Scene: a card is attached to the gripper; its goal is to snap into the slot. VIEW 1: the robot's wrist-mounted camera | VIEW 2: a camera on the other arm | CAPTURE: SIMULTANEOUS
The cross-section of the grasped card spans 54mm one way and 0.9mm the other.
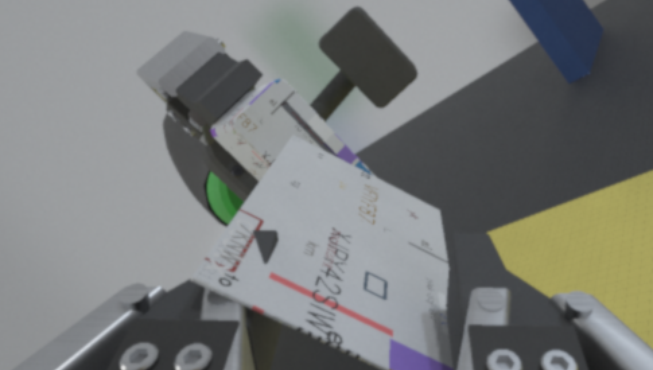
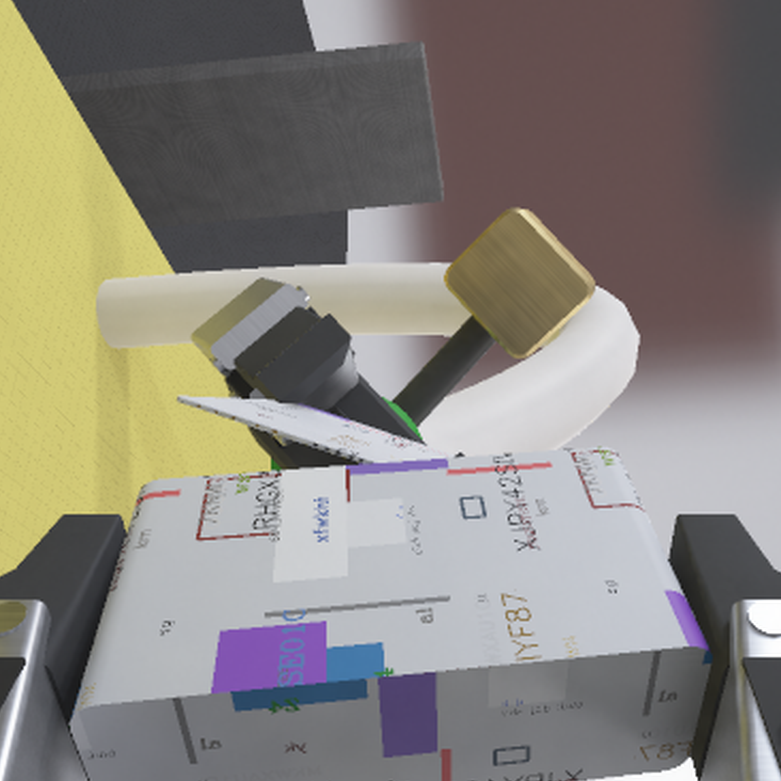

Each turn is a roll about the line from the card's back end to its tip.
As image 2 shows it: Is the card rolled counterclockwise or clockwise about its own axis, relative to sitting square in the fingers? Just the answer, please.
Counterclockwise
